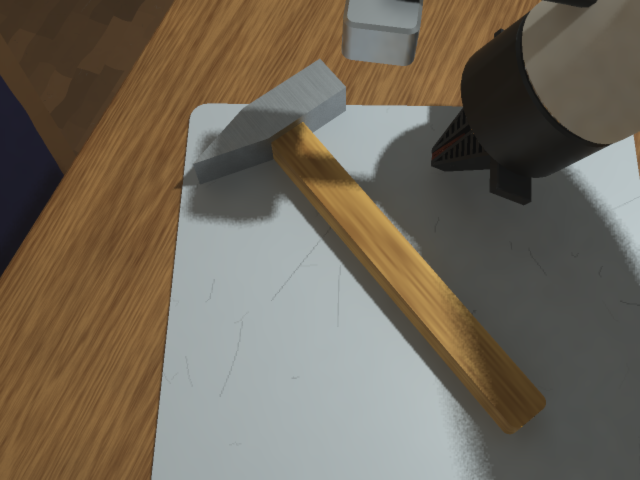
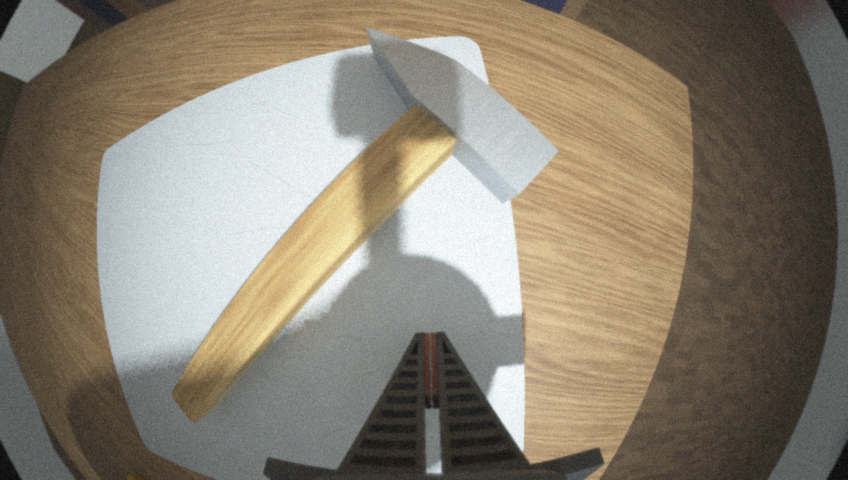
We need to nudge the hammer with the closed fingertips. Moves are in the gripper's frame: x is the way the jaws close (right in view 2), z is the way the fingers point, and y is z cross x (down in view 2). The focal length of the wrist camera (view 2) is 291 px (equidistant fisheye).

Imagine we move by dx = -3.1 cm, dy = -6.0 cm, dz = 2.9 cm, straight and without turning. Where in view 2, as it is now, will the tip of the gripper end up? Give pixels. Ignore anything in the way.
(340, 167)

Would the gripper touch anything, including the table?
Yes
